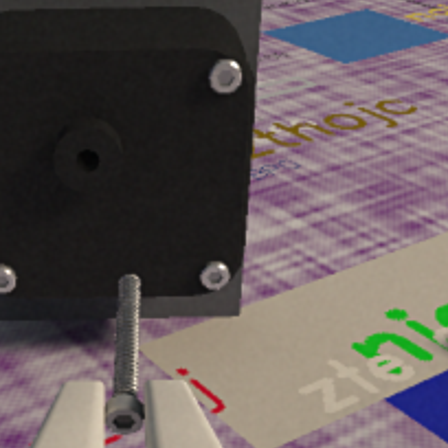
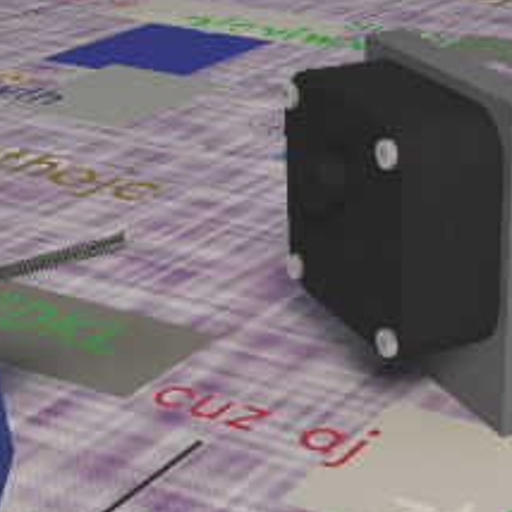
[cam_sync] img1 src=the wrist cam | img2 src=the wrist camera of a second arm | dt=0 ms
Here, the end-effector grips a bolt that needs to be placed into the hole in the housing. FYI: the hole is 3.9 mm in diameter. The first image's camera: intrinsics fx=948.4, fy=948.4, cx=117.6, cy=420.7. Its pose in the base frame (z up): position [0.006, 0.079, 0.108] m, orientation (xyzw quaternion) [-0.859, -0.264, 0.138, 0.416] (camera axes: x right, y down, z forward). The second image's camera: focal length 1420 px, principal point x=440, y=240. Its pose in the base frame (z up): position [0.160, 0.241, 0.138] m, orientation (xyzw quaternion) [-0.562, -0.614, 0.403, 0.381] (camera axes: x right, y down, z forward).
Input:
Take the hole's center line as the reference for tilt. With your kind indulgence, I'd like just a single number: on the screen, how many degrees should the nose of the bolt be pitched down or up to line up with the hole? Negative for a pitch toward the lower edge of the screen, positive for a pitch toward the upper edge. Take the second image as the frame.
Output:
-5°
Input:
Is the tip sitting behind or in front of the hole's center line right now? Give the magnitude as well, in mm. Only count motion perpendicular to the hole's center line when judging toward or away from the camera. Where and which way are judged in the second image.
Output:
in front, 5.3 mm
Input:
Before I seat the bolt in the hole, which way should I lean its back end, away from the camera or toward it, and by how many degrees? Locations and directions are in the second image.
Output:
Toward the camera, by 4 degrees.
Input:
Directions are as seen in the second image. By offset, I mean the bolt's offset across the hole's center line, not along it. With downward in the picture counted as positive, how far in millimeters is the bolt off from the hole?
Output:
+3.8 mm
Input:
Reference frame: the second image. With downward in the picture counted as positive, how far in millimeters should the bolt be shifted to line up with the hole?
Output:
-3.8 mm
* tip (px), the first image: x=129, y=282
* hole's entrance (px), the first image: x=87, y=160
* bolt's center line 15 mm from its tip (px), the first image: x=126, y=354
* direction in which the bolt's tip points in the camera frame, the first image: [0.03, -0.69, 0.72]
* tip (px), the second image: x=125, y=240
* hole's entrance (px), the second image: x=311, y=184
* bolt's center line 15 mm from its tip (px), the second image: x=37, y=263
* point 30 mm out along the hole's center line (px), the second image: x=156, y=212
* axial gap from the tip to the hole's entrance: 37.9 mm
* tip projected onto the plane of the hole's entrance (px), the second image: x=327, y=202
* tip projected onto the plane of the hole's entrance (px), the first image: x=126, y=168
